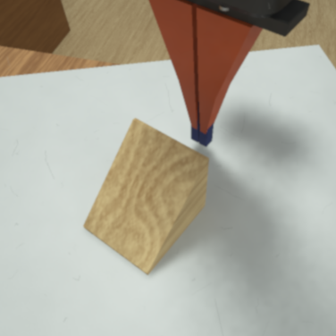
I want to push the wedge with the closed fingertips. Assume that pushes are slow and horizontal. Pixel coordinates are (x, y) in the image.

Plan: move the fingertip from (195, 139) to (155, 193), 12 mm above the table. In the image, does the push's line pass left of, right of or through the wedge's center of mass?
Through it

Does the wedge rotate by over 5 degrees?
No.
